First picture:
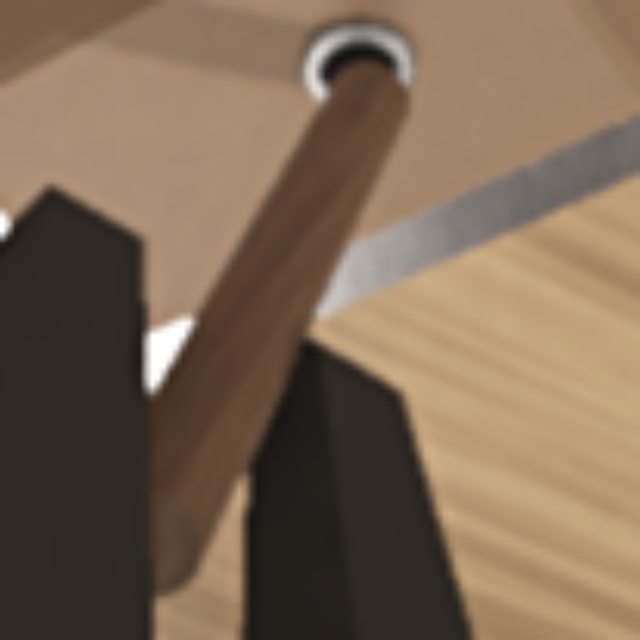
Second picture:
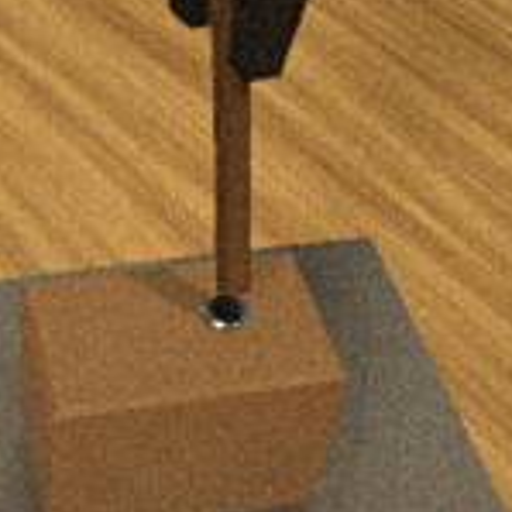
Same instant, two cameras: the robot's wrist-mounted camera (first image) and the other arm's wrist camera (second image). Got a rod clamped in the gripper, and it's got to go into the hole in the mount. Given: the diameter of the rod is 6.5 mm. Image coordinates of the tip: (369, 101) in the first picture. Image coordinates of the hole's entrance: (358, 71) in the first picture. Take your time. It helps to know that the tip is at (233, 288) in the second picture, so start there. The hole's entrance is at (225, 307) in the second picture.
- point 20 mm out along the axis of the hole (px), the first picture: (366, 246)
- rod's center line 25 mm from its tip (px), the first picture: (304, 225)
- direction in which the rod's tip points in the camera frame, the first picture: [0.26, -0.30, 0.92]
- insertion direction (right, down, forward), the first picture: [0.04, -0.62, 0.78]
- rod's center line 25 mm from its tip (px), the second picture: (232, 157)
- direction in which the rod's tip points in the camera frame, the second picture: [0.08, 0.88, 0.47]
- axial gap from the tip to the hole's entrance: 4.5 mm
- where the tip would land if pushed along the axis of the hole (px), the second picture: (230, 306)
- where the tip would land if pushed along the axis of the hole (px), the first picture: (367, 64)
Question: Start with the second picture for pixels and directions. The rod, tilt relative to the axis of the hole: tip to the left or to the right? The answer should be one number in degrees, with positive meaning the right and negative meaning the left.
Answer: 8.2
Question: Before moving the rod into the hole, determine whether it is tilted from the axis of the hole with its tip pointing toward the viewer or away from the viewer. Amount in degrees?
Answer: 22.4° toward
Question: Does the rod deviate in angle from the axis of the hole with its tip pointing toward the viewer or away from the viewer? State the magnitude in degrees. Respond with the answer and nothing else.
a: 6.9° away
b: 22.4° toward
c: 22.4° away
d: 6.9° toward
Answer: b
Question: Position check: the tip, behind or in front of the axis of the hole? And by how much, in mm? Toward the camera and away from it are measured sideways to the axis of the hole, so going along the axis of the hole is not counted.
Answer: 0.6 mm behind
